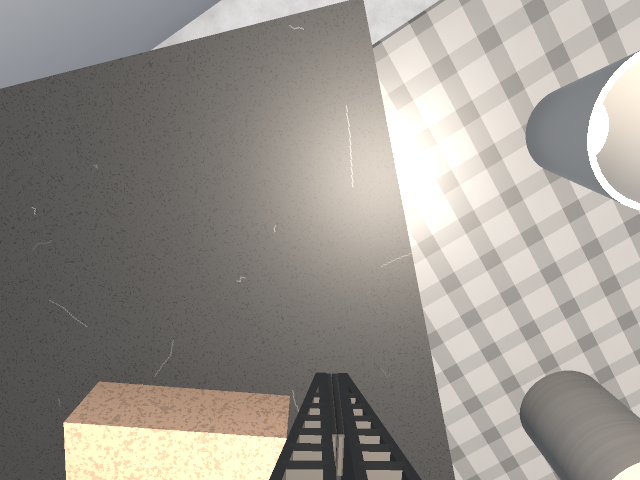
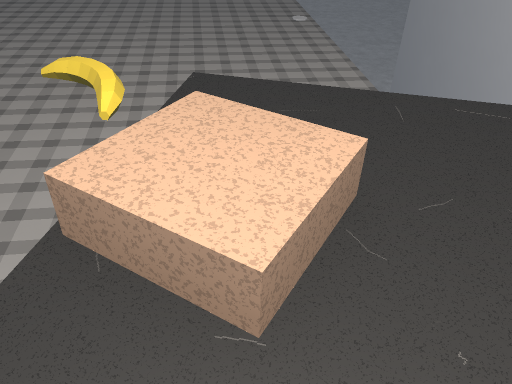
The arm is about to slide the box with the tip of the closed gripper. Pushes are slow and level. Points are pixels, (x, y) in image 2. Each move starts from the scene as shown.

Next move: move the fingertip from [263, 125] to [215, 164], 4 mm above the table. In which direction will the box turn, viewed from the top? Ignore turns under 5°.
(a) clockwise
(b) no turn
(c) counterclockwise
c

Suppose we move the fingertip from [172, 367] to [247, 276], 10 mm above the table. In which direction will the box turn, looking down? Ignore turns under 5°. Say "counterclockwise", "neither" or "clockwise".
counterclockwise

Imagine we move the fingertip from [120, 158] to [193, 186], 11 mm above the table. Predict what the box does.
It slides along with almost no turn.

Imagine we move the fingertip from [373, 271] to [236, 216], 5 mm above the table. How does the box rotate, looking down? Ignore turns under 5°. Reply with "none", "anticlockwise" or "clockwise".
none

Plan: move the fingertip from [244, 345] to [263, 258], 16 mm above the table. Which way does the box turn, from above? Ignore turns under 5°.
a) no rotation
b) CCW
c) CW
b

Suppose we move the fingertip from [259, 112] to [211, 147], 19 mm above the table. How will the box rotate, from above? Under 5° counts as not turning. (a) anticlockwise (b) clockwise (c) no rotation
a

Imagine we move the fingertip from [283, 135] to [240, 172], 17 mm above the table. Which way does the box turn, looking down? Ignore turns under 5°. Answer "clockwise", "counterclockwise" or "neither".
neither

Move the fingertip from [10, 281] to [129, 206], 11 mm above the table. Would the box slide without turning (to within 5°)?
No.

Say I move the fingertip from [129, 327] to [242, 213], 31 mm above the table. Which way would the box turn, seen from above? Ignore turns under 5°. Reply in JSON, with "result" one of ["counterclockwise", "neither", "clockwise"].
{"result": "counterclockwise"}

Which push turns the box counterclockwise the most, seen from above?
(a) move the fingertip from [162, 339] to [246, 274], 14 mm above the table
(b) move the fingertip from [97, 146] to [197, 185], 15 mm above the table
(a)

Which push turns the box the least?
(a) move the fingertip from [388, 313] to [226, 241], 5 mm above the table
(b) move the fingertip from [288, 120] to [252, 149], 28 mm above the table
(b)
